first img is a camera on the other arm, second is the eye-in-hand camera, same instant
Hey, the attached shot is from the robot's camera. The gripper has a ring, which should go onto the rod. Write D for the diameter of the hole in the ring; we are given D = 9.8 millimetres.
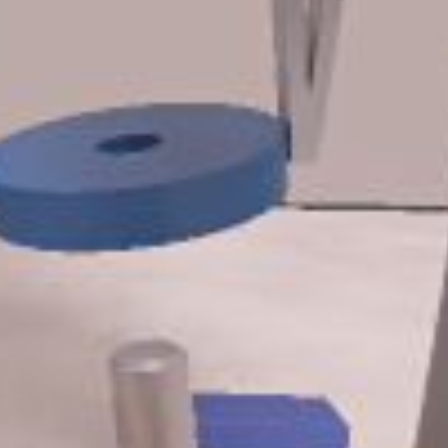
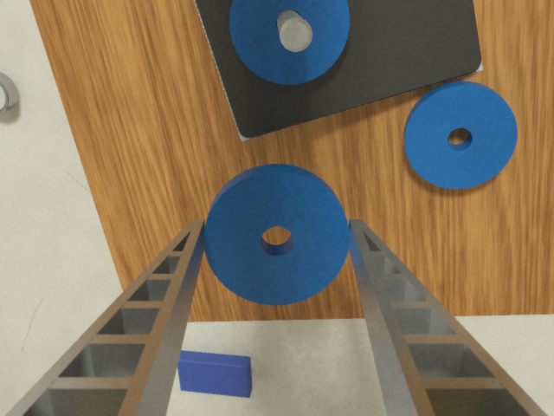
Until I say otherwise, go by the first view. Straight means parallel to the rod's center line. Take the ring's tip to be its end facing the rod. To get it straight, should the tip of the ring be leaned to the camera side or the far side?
Lean it 2° to the camera side.

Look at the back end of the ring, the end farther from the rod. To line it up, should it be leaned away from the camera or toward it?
Away

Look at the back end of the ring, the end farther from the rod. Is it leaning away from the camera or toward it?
Toward it

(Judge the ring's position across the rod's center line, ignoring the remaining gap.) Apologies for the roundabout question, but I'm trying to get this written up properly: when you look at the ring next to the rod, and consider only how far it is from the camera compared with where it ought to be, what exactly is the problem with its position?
It's too far from the camera

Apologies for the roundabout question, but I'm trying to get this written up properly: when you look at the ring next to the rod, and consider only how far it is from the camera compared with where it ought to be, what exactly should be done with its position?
Move it closer to the camera
